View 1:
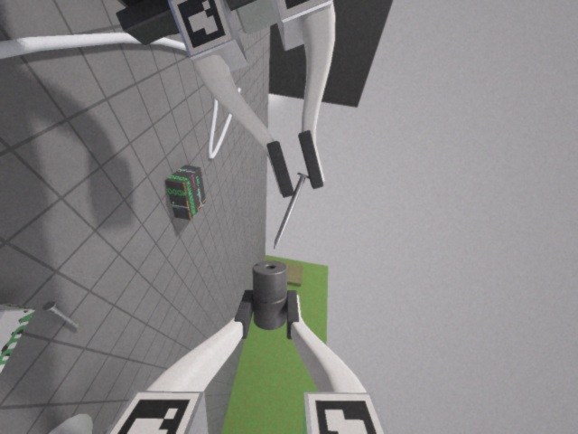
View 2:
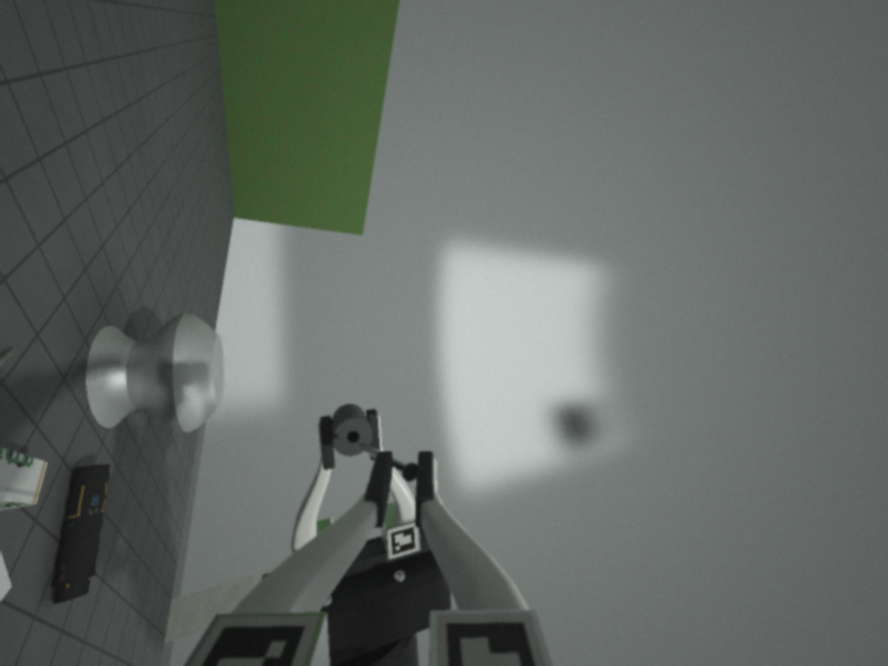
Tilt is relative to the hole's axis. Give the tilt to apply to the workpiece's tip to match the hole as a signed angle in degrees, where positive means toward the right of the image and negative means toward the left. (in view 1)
+21°

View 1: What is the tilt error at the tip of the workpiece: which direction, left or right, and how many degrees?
Left, 21°

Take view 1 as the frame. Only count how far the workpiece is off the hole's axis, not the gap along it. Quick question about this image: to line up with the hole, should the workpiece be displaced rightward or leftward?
It should be displaced leftward.

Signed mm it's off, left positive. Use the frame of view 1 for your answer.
-1.9 mm
